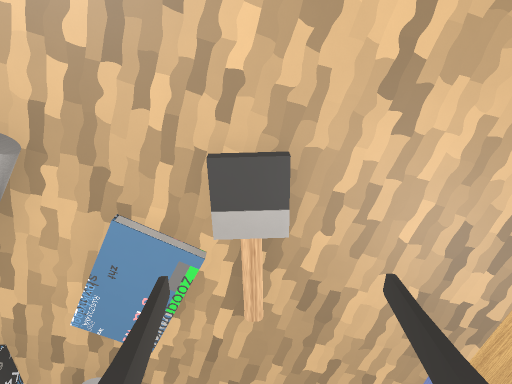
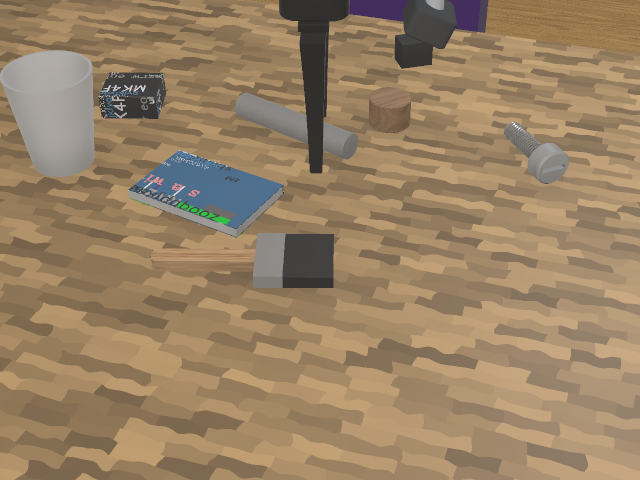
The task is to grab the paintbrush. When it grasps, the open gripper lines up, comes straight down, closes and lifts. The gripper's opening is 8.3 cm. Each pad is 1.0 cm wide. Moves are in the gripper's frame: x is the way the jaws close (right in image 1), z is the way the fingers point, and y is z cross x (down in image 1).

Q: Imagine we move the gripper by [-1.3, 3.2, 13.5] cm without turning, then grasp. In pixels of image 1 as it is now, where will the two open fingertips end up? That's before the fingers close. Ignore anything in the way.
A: [196, 205] and [296, 204]

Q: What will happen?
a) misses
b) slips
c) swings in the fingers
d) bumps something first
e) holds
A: e
